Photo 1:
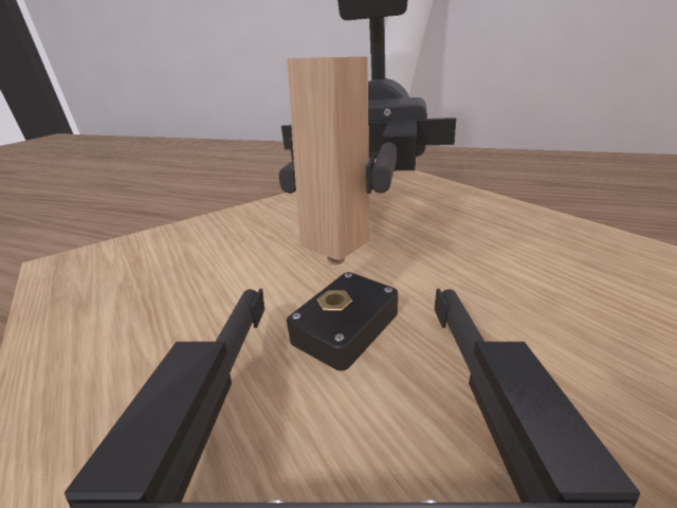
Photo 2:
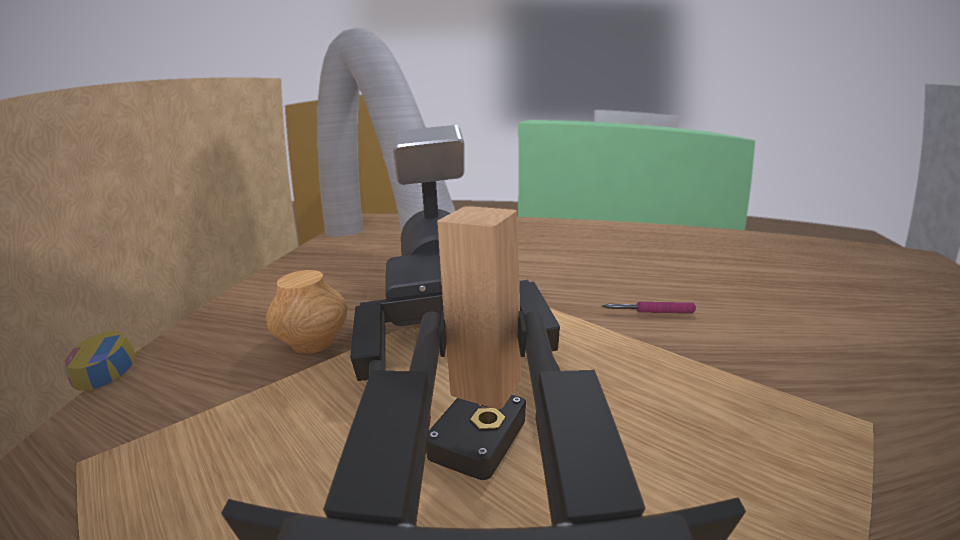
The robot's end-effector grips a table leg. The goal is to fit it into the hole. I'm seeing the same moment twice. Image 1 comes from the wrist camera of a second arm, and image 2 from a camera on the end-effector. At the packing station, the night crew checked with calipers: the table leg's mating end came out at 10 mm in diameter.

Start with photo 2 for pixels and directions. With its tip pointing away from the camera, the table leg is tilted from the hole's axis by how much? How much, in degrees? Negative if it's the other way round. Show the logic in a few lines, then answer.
If it were straight, the table leg would be seen about 50° from end-on
It's seen about 49° from end-on
Its upper end leans 50 - 49 = 1° toward the camera, so its tip points away from the camera
Final answer: +1
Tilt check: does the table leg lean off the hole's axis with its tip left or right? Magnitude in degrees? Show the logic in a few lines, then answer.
Tip at (487, 402)
50 mm back along its center line: (483, 319)
If it were straight, that would be at (486, 318)
The difference has a component of 3.1 px left
At about 2.19 px/mm, that's 3.1 / 2.19 = 1.4 mm
Its upper end leans asin(1.4 / 50) = 2° that way, so its tip points right
Final answer: right, 2 deg
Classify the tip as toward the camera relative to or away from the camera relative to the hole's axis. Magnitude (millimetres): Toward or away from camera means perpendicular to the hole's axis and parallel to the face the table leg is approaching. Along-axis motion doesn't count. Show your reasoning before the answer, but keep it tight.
Photo 2: tip at (487, 402), hole at (487, 417)
Photo 1: tip at (336, 260), hole at (334, 299)
Let g be the gap along the axis, d the offset away from photo 2's camera, and s the offset to the right in photo 2
s ≈ 0.0 mm
In photo 2 it looks 7.9 mm out along the axis: 0.75 g + 0.67 d = 7.9
In photo 1 it looks 21.2 mm out along the axis: 0.8 g - 0.58 d + 0.16 s = 21.2
Solving: g = 19.3 mm, d = -9.9 mm
Final answer: toward, 9.9 mm
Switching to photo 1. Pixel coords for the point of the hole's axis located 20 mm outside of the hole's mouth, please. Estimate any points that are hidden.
(331, 269)
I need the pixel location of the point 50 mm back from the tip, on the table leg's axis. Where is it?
(332, 172)
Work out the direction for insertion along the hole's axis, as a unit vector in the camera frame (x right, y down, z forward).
[0.05, 0.87, 0.50]
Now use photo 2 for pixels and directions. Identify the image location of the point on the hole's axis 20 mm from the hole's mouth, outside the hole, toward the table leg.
(487, 390)
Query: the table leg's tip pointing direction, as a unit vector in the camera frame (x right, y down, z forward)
[0.05, 0.92, 0.39]
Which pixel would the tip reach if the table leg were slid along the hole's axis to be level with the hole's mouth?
(487, 429)
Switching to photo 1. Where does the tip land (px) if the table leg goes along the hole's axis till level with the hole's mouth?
(338, 289)
